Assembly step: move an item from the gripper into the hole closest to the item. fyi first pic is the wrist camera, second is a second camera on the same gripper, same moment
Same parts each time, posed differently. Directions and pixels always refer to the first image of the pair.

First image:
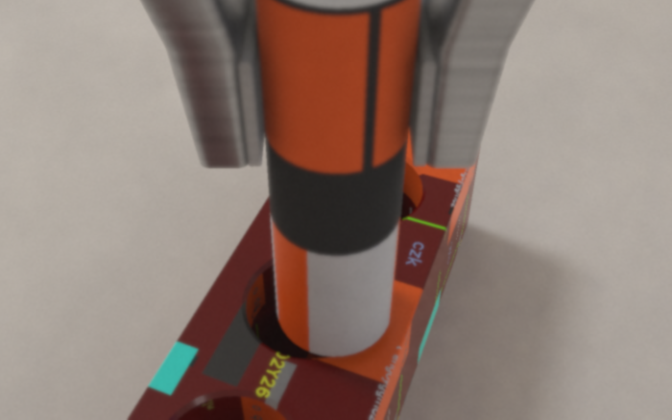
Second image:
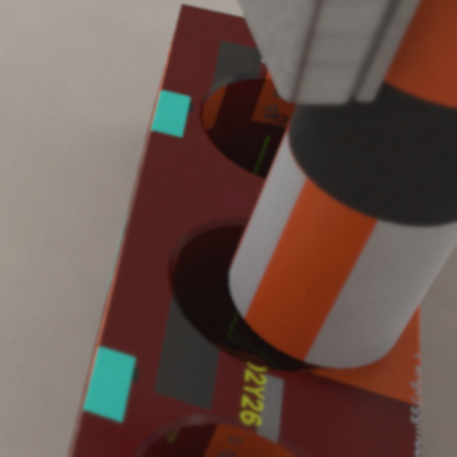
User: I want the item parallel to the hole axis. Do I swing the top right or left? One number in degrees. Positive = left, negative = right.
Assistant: +1

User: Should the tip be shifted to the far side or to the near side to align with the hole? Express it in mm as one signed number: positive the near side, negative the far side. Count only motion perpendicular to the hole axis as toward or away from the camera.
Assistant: -3.0

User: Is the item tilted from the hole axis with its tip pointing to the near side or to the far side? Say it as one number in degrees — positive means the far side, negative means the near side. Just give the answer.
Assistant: 0

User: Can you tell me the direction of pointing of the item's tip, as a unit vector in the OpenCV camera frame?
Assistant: [0.00, 0.75, 0.66]

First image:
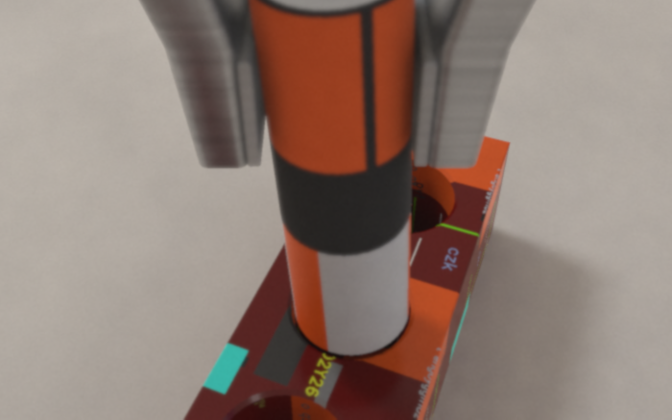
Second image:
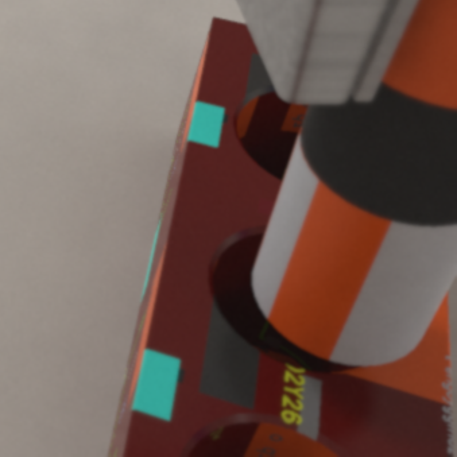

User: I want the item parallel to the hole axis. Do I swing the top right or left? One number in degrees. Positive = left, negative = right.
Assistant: -3

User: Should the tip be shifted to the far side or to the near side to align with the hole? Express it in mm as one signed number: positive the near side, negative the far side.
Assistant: -6.6

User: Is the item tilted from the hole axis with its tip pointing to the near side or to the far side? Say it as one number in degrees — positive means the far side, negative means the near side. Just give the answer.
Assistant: 0

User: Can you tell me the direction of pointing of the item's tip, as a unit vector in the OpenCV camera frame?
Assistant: [0.07, 0.75, 0.66]
